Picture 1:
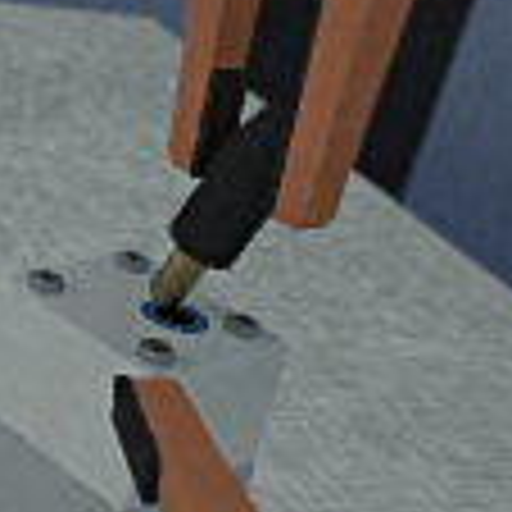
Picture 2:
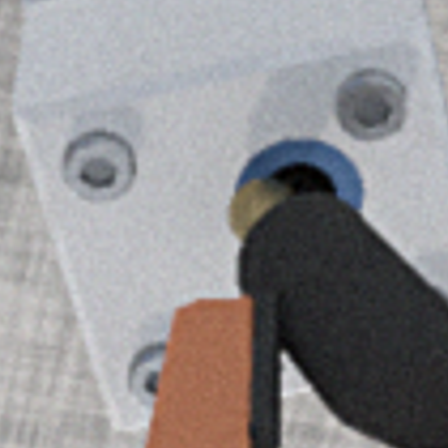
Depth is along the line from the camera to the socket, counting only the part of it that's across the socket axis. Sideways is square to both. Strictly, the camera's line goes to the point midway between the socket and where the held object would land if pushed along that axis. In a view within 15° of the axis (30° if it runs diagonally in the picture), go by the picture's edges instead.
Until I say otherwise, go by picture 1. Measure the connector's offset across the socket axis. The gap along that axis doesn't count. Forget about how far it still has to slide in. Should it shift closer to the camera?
Yes

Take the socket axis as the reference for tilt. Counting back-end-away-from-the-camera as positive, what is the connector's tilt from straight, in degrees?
-7 degrees

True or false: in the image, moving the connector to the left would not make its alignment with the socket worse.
False

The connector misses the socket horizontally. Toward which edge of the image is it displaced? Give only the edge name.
left

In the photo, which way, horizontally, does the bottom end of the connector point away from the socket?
Left
